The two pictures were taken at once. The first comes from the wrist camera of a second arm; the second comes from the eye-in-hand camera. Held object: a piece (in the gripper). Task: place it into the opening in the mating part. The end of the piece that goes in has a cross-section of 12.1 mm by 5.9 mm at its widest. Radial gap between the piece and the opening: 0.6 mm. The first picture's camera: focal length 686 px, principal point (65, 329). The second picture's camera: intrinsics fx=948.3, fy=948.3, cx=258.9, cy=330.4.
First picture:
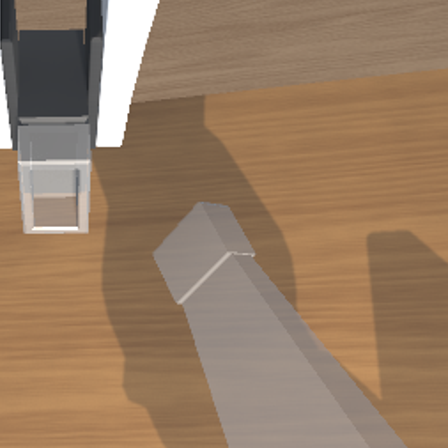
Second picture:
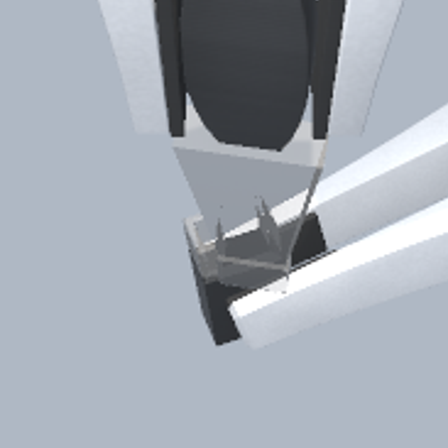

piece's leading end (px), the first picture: (188, 229)
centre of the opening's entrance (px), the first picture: (55, 201)
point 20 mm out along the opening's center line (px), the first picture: (57, 313)
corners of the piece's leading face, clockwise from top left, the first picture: (198, 201), (225, 205), (179, 254), (153, 252)
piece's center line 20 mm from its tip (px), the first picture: (247, 340)
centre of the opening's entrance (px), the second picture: (229, 222)
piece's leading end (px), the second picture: (255, 274)
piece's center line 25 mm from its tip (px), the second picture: (253, 203)
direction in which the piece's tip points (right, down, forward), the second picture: [0.01, 0.39, 0.92]
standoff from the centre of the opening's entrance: 5.0 mm
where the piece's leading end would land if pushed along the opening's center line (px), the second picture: (258, 293)
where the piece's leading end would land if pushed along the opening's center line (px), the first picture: (184, 203)
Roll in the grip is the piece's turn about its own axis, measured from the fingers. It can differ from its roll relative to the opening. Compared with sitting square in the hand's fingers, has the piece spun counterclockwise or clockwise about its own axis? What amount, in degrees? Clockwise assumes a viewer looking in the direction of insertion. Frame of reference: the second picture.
9 degrees clockwise
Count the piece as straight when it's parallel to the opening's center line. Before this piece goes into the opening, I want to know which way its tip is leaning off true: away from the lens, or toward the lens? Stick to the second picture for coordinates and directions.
Away from the lens
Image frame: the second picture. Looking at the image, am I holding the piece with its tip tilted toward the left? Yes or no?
Yes
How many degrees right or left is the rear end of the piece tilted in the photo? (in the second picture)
3° right.
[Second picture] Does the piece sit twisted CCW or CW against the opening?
It sits twisted 30° CW.
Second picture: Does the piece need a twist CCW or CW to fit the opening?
It needs a 30° twist CCW.
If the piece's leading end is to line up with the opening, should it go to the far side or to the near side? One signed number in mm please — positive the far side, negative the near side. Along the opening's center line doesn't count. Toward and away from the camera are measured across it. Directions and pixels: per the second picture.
+19.8
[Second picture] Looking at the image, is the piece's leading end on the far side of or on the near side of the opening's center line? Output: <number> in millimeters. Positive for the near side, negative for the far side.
+19.8
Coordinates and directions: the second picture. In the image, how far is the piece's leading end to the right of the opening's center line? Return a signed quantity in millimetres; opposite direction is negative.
+3.3
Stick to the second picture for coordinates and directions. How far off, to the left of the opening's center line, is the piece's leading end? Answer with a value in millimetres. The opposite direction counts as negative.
-3.3
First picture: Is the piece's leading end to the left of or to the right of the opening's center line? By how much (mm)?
19.7 mm right
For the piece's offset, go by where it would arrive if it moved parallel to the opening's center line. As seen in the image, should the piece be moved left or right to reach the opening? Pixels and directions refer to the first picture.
Left
